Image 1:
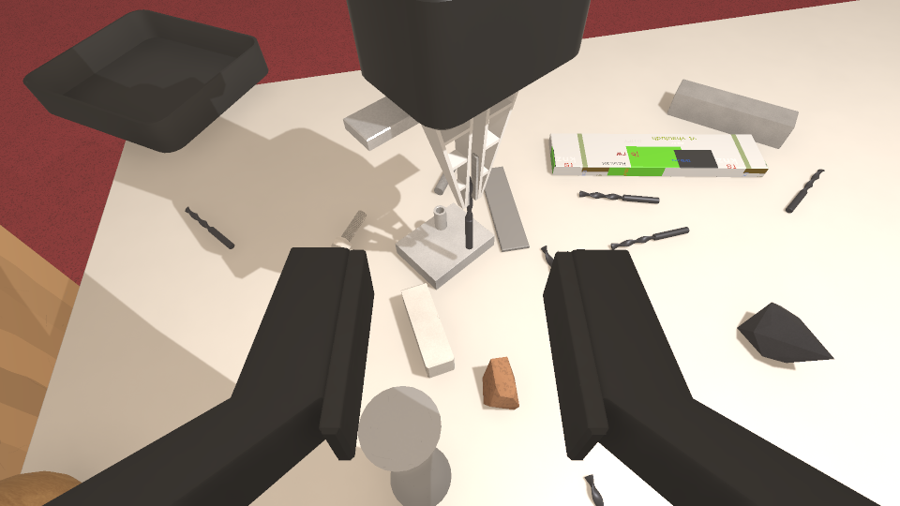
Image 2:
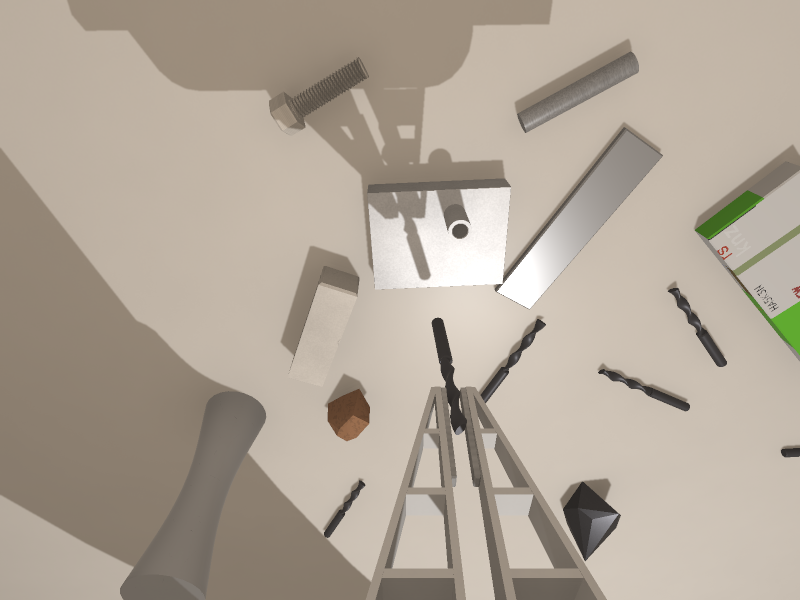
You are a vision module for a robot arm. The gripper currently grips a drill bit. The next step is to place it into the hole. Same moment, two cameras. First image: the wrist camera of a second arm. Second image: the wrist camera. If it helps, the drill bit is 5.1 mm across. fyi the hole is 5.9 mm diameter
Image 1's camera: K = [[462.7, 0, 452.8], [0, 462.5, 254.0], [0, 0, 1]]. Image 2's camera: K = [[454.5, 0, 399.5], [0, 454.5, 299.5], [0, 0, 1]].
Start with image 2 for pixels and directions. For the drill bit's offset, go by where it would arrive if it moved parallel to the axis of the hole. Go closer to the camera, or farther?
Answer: Closer.

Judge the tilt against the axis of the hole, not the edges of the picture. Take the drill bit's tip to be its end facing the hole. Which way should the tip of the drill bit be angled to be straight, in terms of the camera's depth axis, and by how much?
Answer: Toward the camera, 2°

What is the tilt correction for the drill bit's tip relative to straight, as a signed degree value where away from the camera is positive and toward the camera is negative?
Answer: -2°

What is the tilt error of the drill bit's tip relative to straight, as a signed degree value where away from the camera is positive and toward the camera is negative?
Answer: +2°

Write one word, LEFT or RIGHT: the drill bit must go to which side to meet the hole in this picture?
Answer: RIGHT

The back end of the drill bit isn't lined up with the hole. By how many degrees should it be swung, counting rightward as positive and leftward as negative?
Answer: -2°

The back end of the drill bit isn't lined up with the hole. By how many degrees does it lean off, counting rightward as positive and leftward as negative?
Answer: +2°

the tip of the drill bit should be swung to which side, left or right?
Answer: right
